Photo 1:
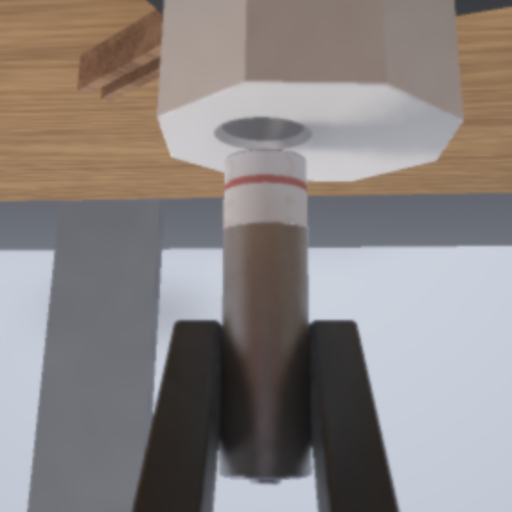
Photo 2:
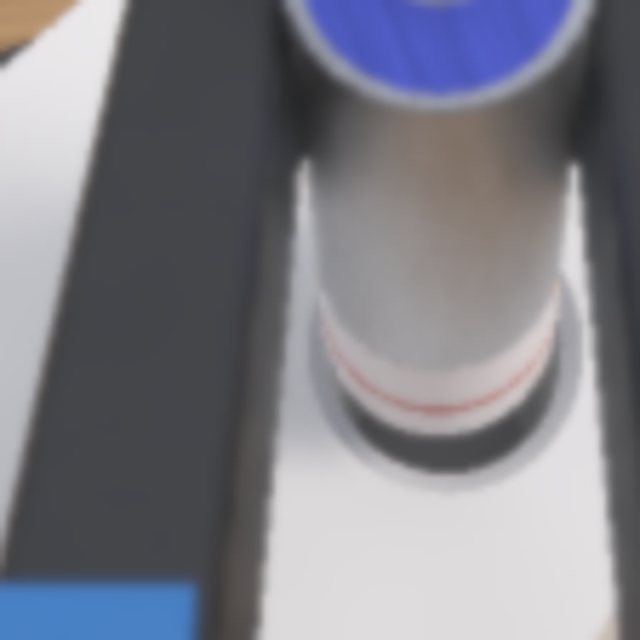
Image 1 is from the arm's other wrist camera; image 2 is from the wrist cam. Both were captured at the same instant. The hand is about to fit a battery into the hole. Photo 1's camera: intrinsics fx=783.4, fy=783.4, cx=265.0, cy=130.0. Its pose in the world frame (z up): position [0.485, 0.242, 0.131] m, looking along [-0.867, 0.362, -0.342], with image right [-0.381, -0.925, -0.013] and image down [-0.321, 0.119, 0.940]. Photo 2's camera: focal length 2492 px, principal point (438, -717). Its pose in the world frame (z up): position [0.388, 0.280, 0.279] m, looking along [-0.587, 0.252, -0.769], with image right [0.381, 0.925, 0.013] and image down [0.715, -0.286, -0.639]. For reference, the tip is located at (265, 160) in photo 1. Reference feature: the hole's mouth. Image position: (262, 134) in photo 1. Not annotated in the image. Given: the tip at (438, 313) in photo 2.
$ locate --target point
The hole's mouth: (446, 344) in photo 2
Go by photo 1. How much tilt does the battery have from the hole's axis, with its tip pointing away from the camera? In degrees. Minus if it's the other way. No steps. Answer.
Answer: 0.0
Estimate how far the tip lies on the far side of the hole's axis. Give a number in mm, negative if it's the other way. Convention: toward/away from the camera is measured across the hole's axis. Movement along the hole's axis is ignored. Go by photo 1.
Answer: 1
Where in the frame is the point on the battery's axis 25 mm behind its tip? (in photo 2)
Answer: (438, 200)
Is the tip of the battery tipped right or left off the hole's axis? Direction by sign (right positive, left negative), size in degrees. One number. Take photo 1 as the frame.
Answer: -0.7
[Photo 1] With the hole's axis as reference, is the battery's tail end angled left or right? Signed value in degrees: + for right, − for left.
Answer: 0.7
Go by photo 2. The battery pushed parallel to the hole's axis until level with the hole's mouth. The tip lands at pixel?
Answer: (437, 336)
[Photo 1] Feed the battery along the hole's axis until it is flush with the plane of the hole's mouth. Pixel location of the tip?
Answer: (265, 135)
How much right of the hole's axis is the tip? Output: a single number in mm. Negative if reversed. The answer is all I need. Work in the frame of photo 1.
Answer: 1
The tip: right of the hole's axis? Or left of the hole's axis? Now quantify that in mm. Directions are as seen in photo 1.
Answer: 1 mm right
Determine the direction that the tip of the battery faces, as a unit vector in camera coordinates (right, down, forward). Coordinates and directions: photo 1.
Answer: [0.00, -0.94, 0.34]
